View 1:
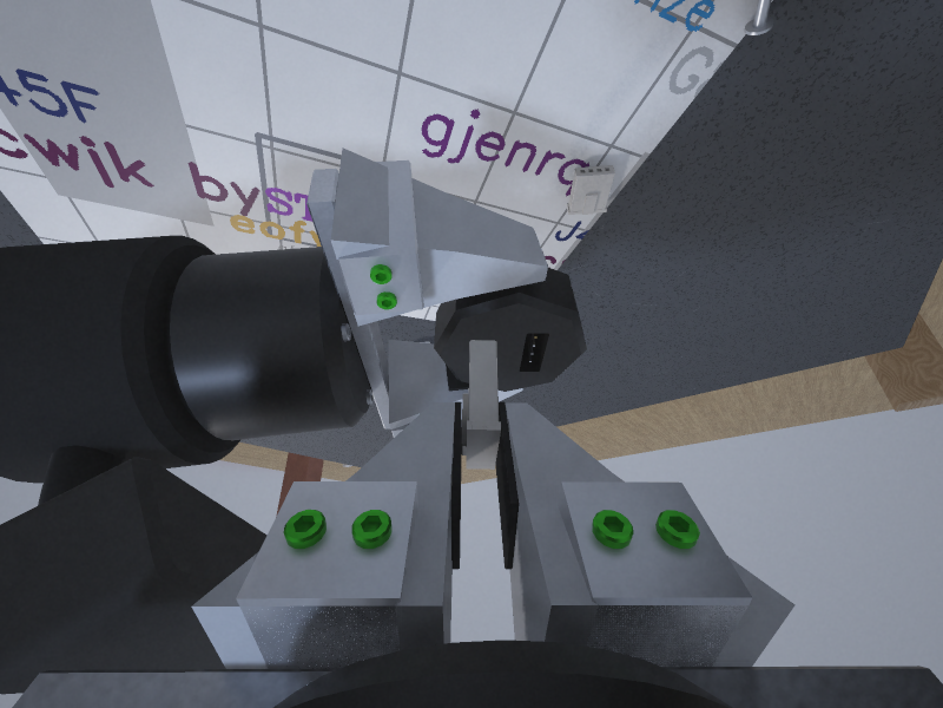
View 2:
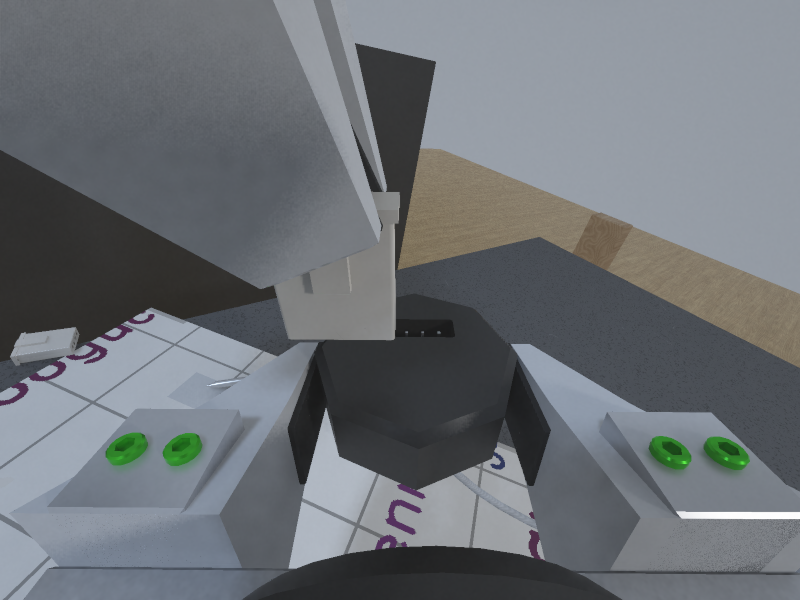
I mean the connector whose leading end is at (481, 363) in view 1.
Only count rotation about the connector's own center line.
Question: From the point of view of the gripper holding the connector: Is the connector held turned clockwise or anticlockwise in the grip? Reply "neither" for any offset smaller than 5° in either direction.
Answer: neither

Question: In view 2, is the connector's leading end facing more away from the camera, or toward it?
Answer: Away
